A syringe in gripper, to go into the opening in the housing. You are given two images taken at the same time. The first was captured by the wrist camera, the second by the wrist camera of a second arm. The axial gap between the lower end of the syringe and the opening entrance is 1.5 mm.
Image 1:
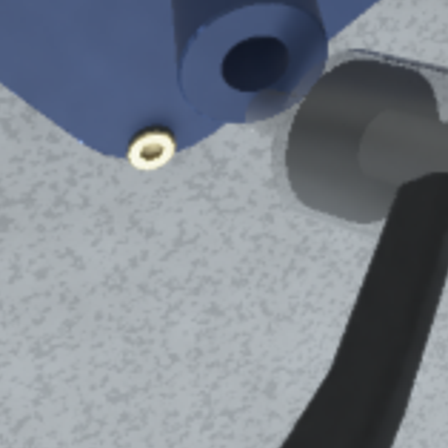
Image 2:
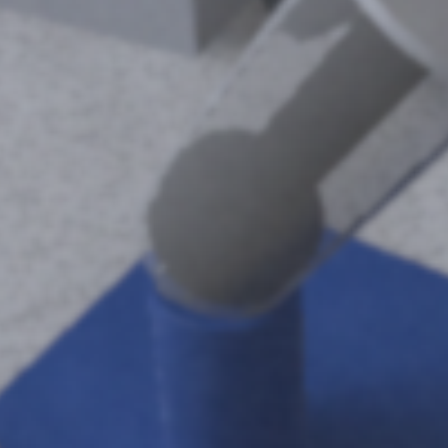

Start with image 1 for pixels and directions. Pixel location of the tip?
x=262, y=110
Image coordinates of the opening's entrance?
x=255, y=63
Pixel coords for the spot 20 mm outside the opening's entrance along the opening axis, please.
x=275, y=174
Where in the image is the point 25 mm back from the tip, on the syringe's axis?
x=413, y=151
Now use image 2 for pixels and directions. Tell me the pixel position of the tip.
x=176, y=281
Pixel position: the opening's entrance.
x=224, y=275
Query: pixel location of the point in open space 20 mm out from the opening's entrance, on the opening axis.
x=214, y=124
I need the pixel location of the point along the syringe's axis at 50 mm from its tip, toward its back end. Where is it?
x=380, y=59
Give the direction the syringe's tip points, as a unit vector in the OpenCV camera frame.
[-0.31, 0.40, 0.86]
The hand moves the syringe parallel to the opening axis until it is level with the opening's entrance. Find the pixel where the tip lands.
x=177, y=291
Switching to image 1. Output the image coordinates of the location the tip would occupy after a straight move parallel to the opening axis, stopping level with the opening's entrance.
x=261, y=103
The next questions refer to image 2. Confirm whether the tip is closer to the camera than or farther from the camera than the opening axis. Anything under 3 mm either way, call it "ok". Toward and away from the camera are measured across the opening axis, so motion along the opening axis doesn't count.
ok
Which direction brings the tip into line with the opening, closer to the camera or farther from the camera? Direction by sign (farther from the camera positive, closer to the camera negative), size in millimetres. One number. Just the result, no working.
2.0
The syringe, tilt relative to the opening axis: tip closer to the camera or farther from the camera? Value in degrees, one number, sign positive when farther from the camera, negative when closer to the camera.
28
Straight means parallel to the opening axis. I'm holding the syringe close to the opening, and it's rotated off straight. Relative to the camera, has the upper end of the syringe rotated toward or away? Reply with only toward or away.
toward
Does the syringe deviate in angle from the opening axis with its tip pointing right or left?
Left
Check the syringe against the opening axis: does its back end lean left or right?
Right
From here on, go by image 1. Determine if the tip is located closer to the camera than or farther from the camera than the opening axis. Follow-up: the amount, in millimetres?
Farther, 5.5 mm
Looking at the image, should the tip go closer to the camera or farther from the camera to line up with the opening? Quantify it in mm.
Closer, 5.5 mm
